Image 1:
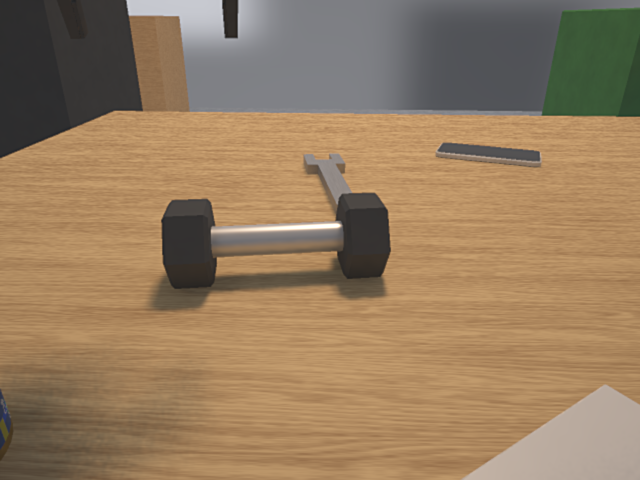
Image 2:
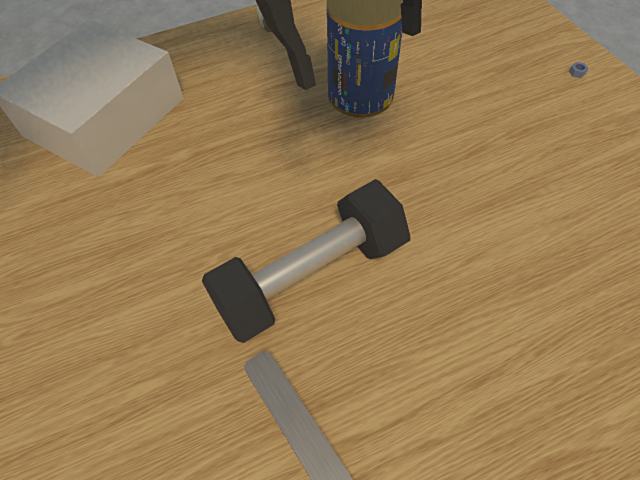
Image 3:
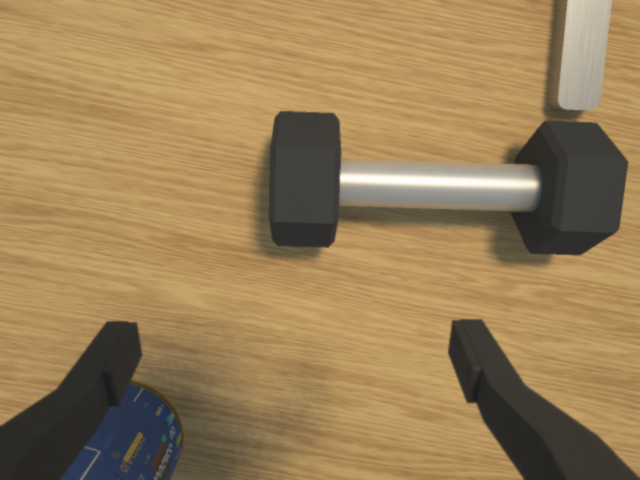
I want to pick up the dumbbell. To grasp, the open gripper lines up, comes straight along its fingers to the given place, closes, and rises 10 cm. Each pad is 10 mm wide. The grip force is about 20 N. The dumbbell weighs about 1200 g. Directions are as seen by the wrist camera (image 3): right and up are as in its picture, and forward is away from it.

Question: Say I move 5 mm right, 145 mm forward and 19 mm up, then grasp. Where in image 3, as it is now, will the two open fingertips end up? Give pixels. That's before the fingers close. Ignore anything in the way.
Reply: (242, 249) and (391, 249)

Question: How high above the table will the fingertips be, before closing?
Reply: 30 mm

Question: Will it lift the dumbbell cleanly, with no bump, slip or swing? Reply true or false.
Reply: false

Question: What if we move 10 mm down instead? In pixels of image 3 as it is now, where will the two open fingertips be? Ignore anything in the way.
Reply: (140, 376) and (449, 374)

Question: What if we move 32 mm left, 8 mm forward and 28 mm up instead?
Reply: (27, 226) and (320, 225)

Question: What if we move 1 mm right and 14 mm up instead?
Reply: (144, 280) and (452, 278)

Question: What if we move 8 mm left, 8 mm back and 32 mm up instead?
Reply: (93, 206) and (422, 206)
